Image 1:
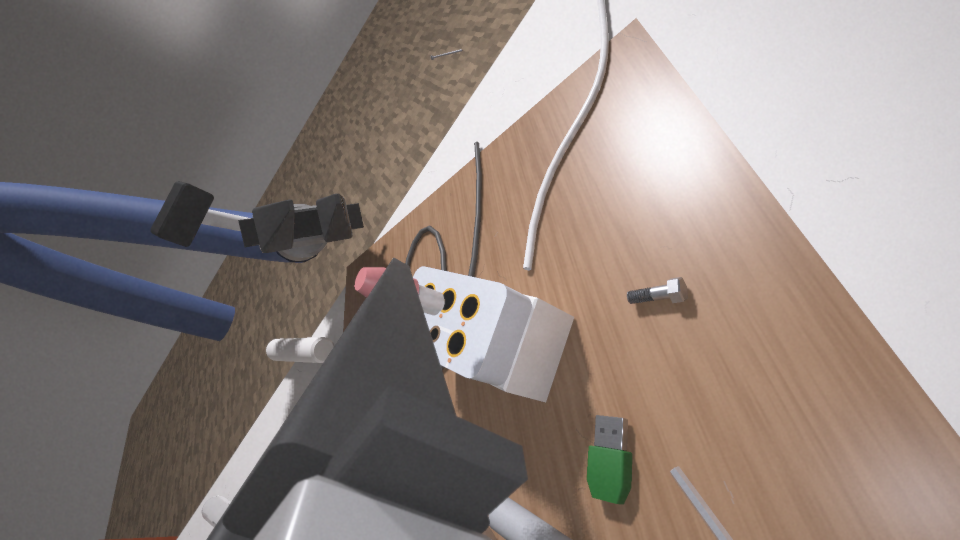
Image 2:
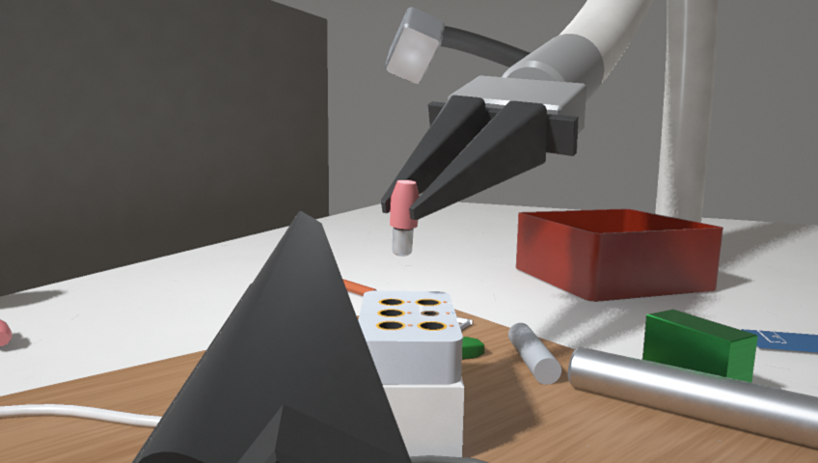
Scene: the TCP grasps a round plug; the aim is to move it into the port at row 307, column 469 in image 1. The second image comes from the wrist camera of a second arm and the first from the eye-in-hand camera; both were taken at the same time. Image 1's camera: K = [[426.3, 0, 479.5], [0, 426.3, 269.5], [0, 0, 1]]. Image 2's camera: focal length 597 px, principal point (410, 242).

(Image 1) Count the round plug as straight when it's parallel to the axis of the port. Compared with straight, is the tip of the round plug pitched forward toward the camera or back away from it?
The tip is pitched forward toward the camera.

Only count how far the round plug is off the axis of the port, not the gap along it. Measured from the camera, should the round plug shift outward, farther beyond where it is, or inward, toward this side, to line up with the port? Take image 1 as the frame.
Outward

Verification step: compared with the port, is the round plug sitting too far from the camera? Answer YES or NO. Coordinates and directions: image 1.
NO

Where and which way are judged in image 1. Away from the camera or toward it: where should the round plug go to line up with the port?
Away from it

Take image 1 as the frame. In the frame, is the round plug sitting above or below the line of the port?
Below

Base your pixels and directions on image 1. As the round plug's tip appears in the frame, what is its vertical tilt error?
Tip tilted up
